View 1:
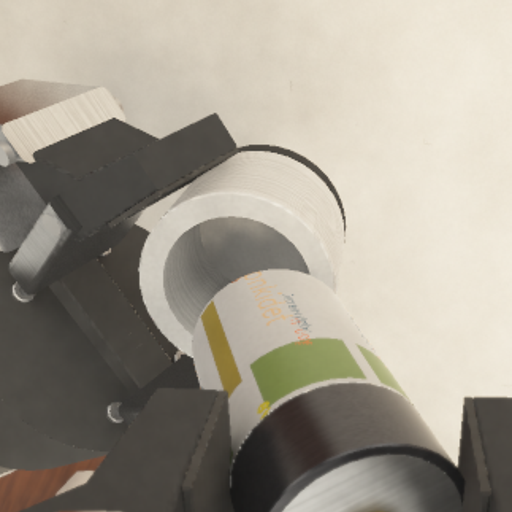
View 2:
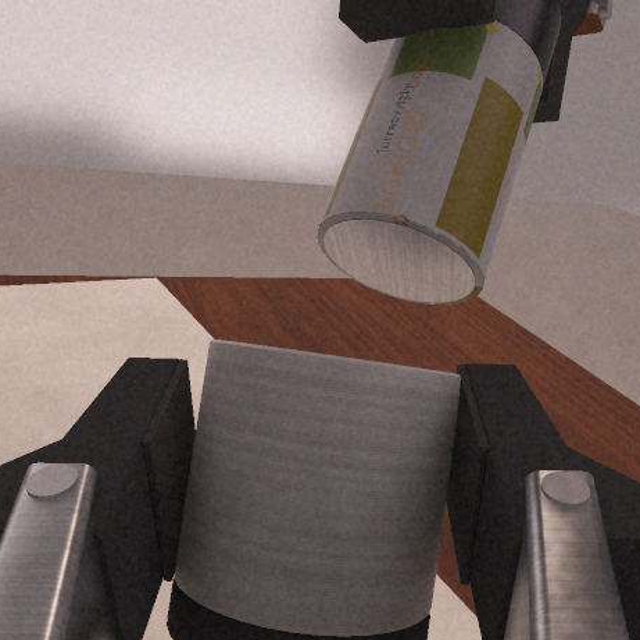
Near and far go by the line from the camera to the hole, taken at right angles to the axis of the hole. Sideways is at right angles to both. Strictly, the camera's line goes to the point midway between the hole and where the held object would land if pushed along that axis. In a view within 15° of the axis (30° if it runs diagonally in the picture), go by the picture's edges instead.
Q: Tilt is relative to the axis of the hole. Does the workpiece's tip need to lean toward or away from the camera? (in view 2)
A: It needs to lean away from the camera.

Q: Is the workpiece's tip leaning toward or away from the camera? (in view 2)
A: It's leaning toward the camera.

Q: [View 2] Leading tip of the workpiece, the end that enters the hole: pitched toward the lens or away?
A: Toward the lens

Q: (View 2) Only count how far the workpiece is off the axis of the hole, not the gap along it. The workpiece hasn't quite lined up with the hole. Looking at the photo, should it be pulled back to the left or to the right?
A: It should be pulled back to the left.

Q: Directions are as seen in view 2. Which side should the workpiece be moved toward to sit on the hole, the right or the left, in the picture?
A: left

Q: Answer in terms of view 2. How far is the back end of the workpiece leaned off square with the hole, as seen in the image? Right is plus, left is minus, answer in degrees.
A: 10.8°

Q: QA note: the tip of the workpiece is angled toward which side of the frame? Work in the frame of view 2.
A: Left

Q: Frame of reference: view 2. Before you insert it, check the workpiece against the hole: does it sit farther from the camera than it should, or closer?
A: Farther
